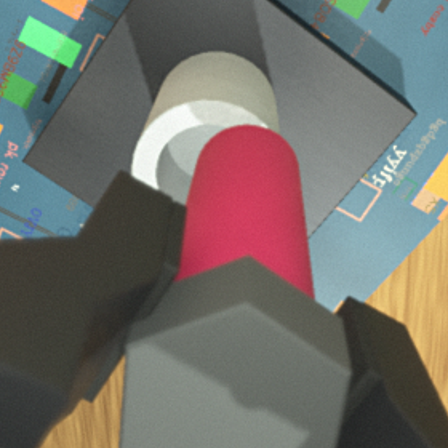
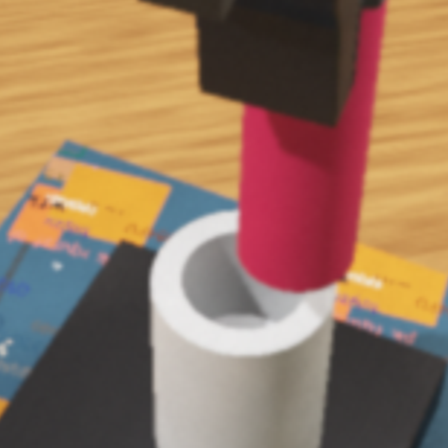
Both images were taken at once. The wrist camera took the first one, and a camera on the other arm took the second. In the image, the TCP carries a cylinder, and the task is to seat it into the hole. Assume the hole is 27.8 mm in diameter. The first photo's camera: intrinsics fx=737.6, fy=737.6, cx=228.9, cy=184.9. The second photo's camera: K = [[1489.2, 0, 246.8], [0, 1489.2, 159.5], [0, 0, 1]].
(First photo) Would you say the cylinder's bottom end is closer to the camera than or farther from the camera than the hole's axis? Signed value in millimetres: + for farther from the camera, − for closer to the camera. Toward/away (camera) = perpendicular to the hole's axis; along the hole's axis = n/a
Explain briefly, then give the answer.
The first photo: tip at (247, 174), hole at (208, 175)
The second photo: tip at (296, 247), hole at (244, 279)
Let g be the gap along the axis, d the offset away from the first photo's camera, and s the offset to the right in the first photo
s ≈ 9.5 mm
In the first photo it looks -1.3 mm out along the axis: 0.37 g + 0.93 d - 0.06 s = -1.3
In the second photo it looks 6.7 mm out along the axis: 0.63 g - 0.13 d - 0.76 s = 6.7
Solving: g = 20.3 mm, d = -8.8 mm
Final answer: -8.8

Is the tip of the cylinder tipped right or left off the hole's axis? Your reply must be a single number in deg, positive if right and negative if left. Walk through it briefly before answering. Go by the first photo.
Tip at (247, 174)
50 mm back along its center line: (240, 278)
If it were straight, that would be at (247, 282)
The difference has a component of 7.8 px left
At about 5.94 px/mm, that's 7.8 / 5.94 = 1.3 mm
Its rear end leans asin(1.3 / 50) = 1° that way, so its tip points right
Final answer: 1

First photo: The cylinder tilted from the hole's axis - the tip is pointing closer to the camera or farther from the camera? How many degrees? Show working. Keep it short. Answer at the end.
Tip at (247, 174)
50 mm back along its center line: (240, 278)
If it were straight, that would be at (247, 282)
The difference has a component of 3.2 px closer to the camera
At about 5.21 px/mm, that's 3.2 / 5.21 = 0.6 mm
Its rear end leans asin(0.6 / 50) = 1° that way, so its tip points farther from the camera
Final answer: farther, 1°

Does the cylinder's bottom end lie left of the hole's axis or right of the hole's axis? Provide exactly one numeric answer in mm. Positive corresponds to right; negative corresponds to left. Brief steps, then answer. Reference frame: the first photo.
Tip at (247, 174), hole at (208, 175)
Gap along the axis ≈ 20.2 mm
Pushed straight in, it lands at (247, 145)
Its miss has a component of 36.8 px right
Scale that way ≈ 3.86 px/mm
Offset = 36.8 / 3.86 = 9.5 mm
Final answer: 9.5
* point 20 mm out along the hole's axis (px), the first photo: (204, 205)
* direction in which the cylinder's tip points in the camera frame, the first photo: [0.05, -0.36, 0.93]
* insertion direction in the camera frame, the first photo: [0.02, -0.38, 0.93]
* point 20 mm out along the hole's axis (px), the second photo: (246, 217)
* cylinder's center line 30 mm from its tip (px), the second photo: (305, 140)
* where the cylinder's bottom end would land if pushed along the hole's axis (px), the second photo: (291, 309)

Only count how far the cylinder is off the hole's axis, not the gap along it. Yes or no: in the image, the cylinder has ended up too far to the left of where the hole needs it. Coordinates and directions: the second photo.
No

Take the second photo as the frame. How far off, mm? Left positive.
-10.4 mm
